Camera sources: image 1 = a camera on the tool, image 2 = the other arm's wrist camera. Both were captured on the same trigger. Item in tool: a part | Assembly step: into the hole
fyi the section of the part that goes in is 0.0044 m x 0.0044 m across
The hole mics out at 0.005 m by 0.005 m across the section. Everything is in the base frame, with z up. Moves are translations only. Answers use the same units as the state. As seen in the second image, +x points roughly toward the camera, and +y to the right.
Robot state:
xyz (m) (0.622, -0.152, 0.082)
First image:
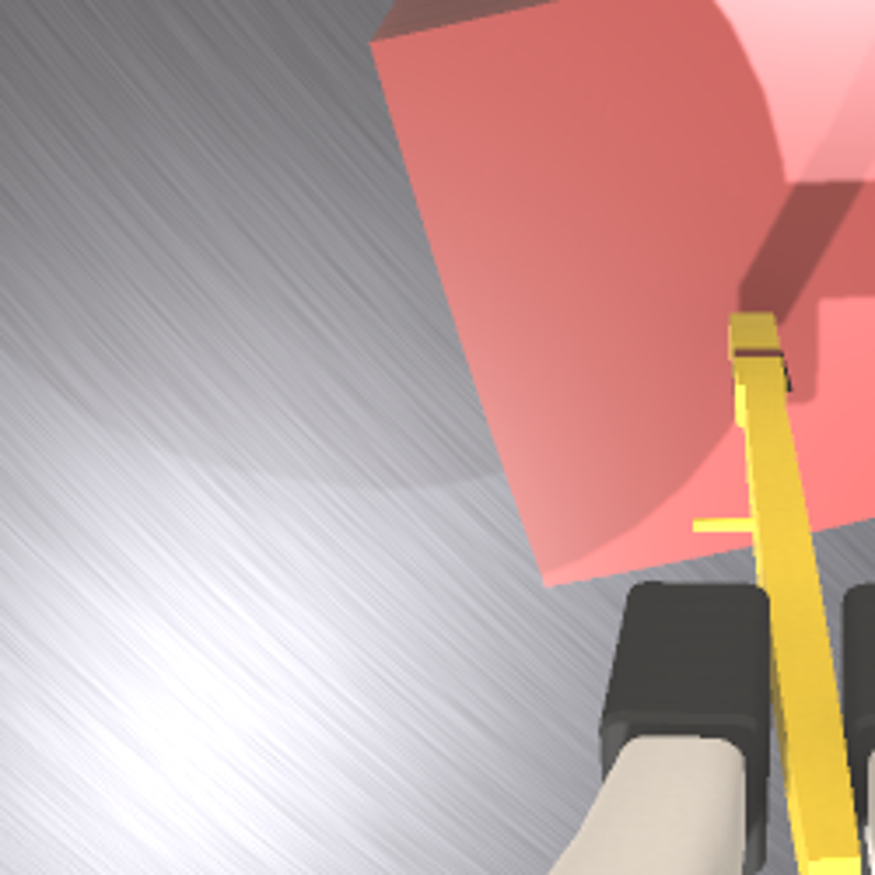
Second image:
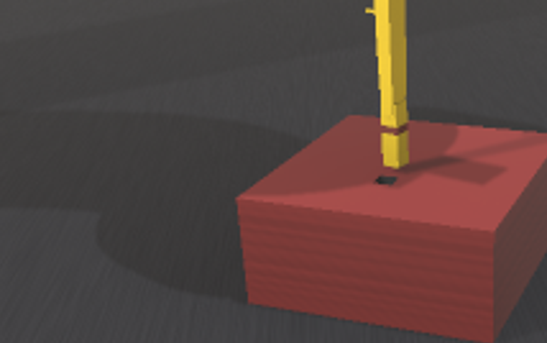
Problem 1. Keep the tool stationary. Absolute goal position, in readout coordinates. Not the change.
(0.622, -0.152, 0.082)
